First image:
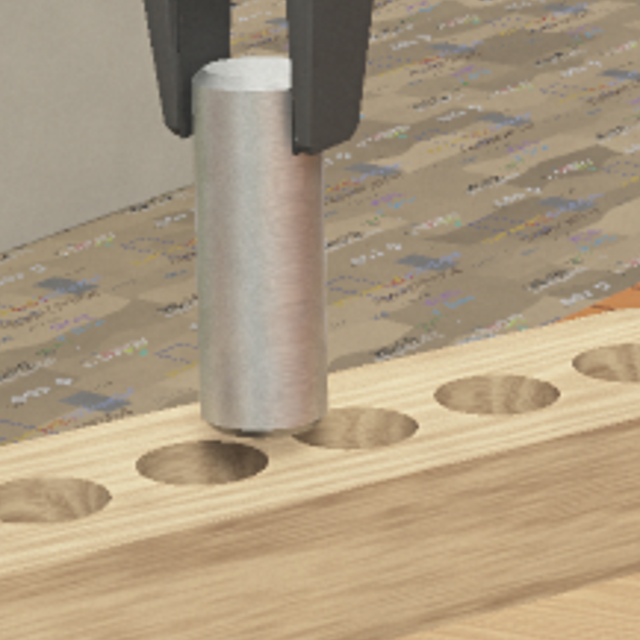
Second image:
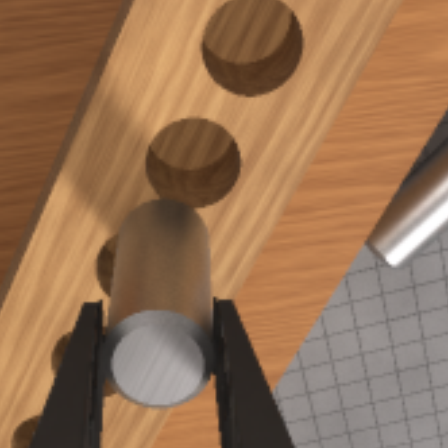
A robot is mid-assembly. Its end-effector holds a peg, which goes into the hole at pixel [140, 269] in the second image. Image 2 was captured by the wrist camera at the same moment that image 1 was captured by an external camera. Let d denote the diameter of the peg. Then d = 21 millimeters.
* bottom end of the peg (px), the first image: [264, 423]
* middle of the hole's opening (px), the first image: [202, 463]
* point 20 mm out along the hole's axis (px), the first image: [199, 346]
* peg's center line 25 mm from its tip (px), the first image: [261, 276]
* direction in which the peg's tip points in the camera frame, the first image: [0.01, 0.99, 0.16]
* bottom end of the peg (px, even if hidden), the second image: [163, 238]
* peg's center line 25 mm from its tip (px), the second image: [161, 284]
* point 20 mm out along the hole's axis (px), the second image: [140, 309]
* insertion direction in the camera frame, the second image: [-0.02, -0.56, 0.83]
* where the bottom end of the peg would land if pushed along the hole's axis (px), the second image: [163, 230]
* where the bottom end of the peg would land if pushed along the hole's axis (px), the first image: [265, 450]

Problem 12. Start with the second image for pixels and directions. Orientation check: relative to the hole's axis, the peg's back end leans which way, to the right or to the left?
left

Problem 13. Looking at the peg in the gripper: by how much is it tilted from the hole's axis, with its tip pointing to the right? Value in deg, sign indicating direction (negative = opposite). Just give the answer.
2

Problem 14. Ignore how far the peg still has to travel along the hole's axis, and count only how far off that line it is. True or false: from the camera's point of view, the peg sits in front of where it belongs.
True

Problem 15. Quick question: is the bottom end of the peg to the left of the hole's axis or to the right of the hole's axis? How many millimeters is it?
right, 5.5 mm

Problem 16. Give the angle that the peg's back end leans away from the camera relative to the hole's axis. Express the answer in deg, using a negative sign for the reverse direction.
-3

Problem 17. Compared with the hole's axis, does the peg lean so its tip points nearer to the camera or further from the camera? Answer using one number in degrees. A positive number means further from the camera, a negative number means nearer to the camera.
3

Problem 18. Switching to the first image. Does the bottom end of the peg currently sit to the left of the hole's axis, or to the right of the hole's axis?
right

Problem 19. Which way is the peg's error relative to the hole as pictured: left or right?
Right

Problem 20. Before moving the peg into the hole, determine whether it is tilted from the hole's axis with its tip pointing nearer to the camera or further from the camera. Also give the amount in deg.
nearer, 3°
